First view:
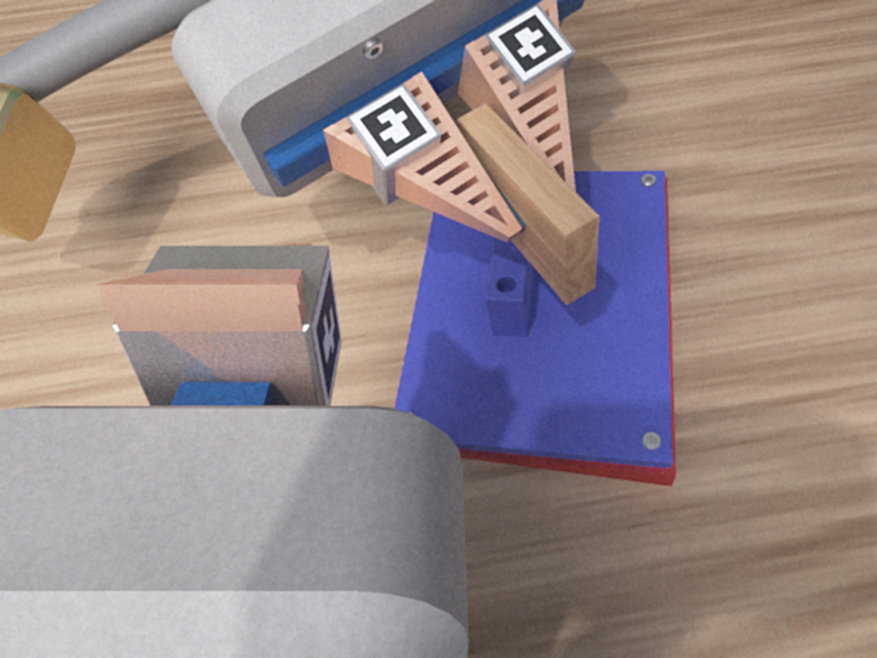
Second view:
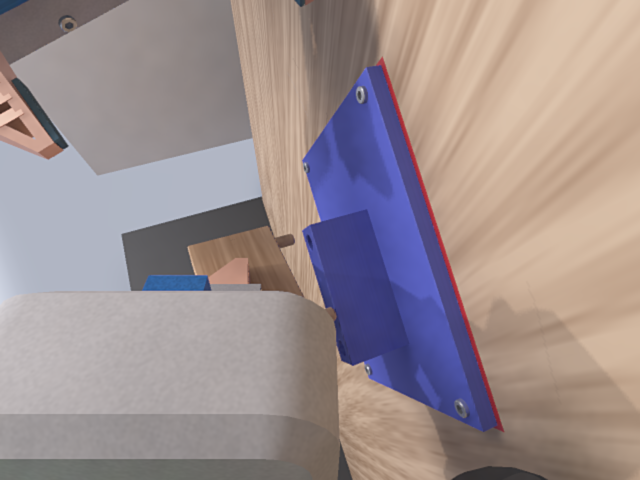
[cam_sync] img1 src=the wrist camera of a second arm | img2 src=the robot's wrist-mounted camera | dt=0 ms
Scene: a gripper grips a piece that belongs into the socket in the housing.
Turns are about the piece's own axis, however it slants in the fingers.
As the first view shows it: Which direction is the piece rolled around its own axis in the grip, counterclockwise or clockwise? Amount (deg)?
4° clockwise
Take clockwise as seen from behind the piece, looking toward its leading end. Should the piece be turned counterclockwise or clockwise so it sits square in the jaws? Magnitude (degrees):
4° counterclockwise
